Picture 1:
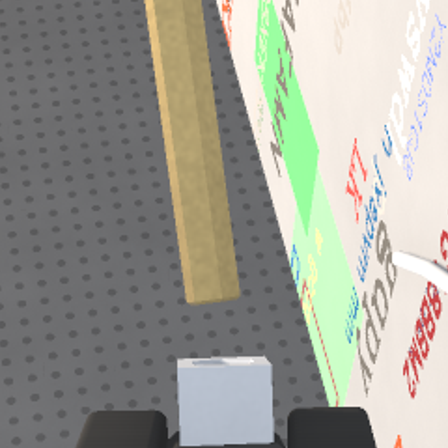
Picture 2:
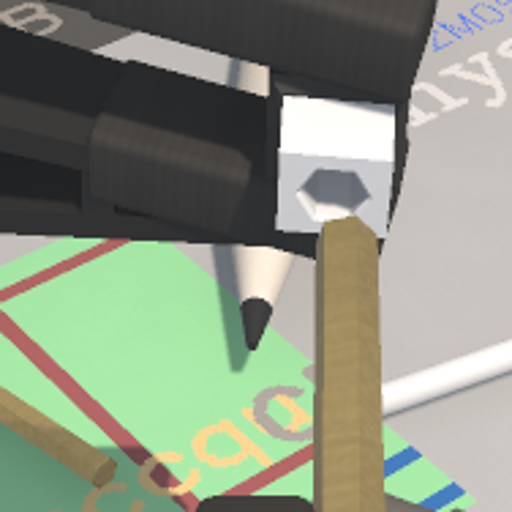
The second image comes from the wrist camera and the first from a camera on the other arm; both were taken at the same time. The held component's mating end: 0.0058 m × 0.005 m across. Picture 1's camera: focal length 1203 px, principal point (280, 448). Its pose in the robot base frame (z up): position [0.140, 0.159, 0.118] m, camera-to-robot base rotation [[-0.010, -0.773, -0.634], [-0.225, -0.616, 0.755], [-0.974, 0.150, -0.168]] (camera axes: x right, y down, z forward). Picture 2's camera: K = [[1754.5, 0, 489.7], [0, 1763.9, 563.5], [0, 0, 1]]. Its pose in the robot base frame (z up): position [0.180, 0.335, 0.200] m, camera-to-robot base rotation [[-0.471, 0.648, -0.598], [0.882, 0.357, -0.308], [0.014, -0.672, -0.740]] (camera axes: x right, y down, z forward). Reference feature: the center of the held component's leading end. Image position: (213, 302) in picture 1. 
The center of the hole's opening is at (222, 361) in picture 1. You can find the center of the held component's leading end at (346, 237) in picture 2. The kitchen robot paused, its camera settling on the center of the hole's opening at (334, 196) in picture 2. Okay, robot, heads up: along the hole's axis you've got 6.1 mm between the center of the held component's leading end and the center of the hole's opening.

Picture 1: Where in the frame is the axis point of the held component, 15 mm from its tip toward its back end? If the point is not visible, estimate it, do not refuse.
(193, 155)

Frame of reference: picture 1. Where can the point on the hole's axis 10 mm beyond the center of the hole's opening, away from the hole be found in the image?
(219, 264)

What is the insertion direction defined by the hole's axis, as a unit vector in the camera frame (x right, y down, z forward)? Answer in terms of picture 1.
[0.03, 0.99, 0.16]

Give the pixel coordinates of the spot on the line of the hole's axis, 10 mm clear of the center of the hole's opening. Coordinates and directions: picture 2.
(330, 272)

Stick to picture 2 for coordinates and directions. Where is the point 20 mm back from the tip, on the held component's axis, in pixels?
(347, 386)

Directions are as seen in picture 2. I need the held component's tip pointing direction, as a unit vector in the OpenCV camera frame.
[-0.06, -0.74, 0.67]

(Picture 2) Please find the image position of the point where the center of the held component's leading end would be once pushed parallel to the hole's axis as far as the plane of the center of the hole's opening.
(347, 192)

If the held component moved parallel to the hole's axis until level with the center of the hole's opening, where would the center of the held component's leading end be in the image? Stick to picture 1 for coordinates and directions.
(216, 360)

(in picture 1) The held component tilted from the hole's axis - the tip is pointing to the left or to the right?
right

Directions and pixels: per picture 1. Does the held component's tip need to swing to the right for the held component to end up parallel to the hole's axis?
no

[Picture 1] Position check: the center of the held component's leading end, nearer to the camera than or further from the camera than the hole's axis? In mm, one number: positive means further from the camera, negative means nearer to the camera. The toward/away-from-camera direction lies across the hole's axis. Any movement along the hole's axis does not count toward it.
1.2

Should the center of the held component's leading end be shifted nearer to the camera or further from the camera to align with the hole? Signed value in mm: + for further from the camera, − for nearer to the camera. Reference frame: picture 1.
-1.2

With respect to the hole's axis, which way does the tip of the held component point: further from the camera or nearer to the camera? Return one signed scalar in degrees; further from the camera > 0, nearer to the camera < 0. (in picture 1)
-1

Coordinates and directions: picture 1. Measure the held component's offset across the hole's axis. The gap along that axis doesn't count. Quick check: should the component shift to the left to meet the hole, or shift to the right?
It should shift to the right.

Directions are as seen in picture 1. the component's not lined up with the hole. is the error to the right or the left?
to the left

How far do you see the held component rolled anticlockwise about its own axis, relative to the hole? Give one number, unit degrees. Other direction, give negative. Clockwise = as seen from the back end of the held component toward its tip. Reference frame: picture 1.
17
